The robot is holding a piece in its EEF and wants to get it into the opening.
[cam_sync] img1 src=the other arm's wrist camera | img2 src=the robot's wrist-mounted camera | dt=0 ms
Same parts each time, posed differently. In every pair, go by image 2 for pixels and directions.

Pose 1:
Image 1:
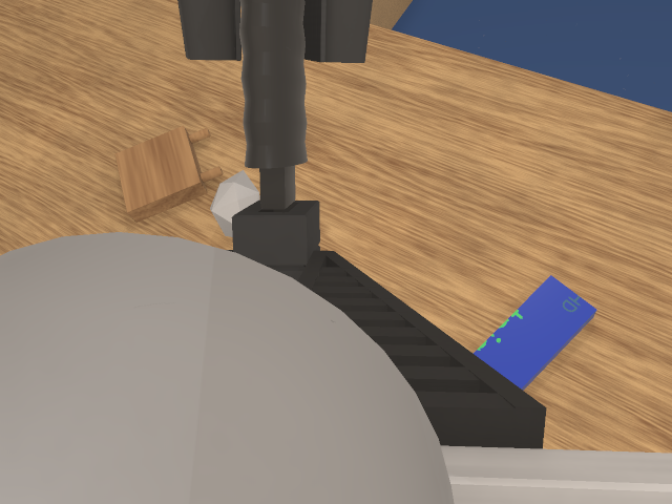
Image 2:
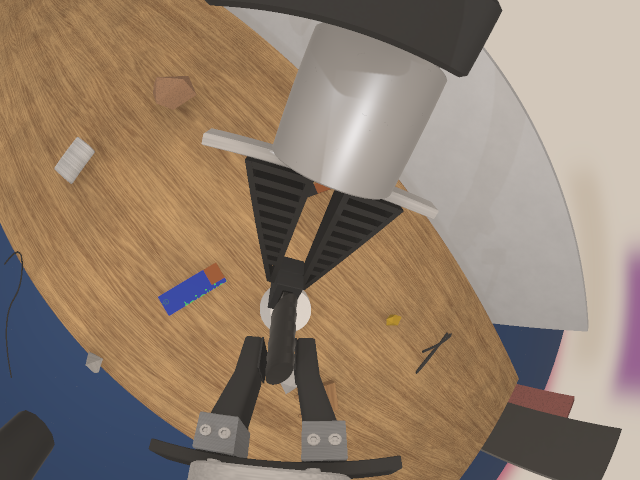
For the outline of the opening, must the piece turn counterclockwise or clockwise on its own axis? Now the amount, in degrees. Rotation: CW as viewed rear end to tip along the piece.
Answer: 0°
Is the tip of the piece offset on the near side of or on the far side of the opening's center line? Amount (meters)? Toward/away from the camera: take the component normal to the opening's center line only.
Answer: near side, 0.0003 m
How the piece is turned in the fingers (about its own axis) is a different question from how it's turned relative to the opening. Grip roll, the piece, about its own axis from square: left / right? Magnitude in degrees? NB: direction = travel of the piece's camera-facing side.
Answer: right, 20°
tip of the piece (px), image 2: (284, 299)

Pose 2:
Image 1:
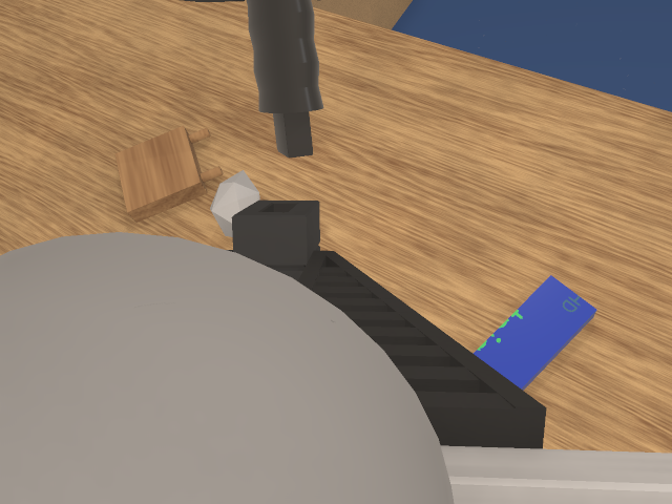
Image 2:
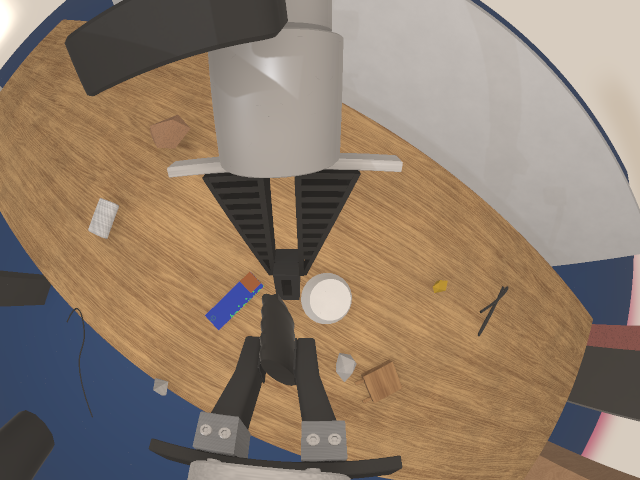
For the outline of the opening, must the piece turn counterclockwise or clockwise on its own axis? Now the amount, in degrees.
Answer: clockwise, 18°
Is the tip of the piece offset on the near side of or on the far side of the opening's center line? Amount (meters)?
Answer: near side, 0.0015 m
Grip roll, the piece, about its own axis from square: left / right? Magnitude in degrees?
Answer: left, 18°
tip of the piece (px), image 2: (279, 301)

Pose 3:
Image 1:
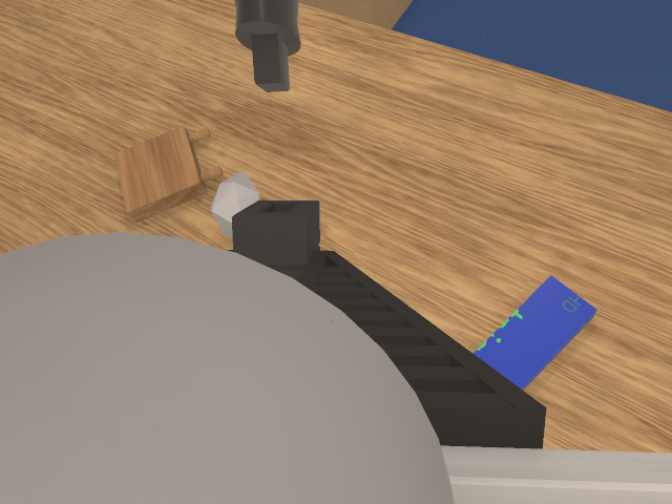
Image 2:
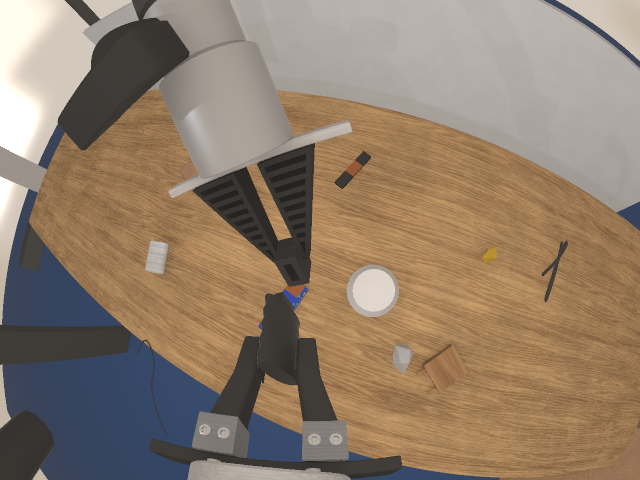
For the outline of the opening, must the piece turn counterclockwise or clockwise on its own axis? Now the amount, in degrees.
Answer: clockwise, 2°
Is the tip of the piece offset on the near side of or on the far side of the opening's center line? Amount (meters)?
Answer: near side, 0.0029 m
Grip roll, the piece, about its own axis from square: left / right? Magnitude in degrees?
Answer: left, 22°
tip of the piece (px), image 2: (284, 299)
